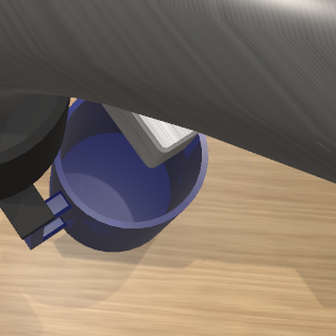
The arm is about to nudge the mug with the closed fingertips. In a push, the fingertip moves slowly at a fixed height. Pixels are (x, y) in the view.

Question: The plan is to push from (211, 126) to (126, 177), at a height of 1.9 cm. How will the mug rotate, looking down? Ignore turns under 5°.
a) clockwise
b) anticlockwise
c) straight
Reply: c

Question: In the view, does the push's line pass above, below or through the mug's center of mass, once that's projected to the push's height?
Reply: Through it

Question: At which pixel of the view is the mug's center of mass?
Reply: (111, 180)
